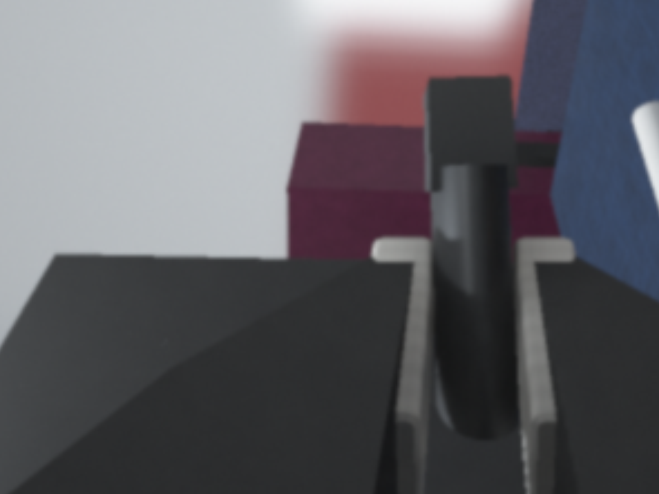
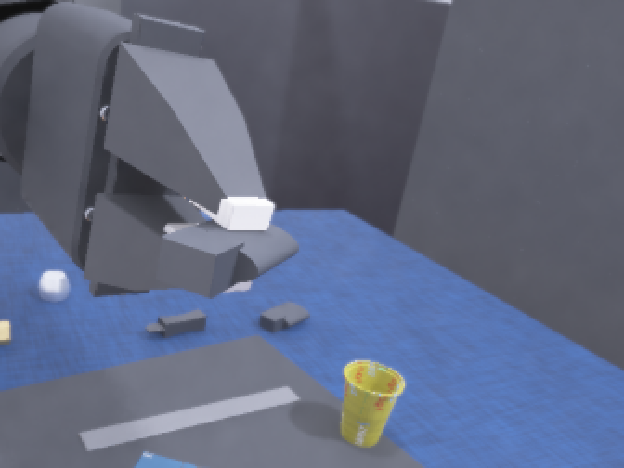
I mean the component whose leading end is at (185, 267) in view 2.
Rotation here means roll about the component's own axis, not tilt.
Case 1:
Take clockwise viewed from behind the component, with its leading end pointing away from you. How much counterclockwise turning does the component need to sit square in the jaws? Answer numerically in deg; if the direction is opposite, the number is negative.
5
